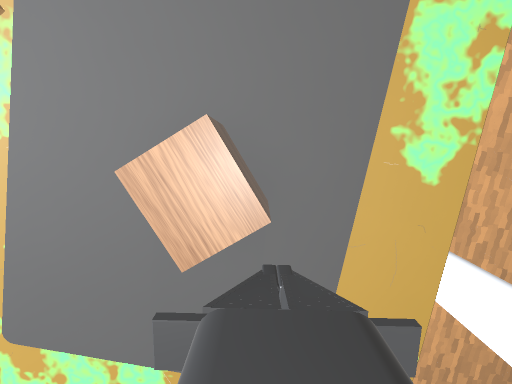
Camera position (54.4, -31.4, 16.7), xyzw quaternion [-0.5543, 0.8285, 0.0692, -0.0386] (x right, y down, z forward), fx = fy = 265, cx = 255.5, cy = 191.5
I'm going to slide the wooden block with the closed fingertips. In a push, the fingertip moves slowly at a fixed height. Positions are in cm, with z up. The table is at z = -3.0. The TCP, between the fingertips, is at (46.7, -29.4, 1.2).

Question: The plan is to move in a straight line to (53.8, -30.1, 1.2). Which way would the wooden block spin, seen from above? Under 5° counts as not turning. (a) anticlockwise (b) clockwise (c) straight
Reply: a
